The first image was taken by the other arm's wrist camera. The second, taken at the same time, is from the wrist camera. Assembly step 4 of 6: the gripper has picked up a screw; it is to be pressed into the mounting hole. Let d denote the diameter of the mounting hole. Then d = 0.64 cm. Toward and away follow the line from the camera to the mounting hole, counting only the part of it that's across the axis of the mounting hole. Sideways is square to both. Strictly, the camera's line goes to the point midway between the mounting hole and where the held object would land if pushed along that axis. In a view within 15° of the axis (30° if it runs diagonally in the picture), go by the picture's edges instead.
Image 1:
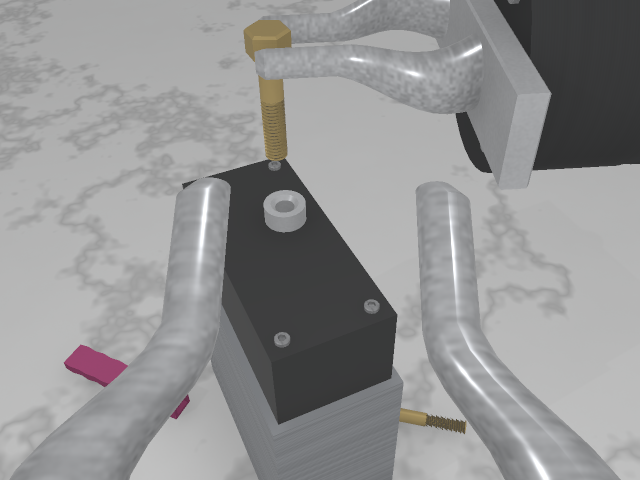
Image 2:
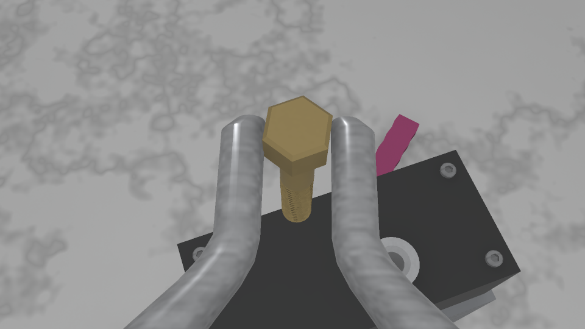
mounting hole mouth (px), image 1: (284, 203)
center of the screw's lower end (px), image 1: (276, 154)
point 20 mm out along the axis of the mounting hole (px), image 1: (281, 153)
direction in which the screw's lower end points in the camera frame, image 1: [0.02, 0.73, 0.68]
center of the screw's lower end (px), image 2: (296, 209)
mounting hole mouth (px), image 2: (393, 262)
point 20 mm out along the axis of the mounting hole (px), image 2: (407, 240)
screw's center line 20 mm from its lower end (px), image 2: (297, 168)
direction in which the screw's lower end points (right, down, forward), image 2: [0.00, 0.41, 0.91]
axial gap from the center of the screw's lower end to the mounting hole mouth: 38 mm
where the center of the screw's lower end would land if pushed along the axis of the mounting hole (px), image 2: (295, 257)
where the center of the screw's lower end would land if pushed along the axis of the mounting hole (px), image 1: (284, 258)
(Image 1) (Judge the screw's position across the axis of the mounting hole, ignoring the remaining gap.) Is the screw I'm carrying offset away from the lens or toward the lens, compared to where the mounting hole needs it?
It's offset toward the lens.
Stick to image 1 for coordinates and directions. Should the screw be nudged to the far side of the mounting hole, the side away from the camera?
Yes
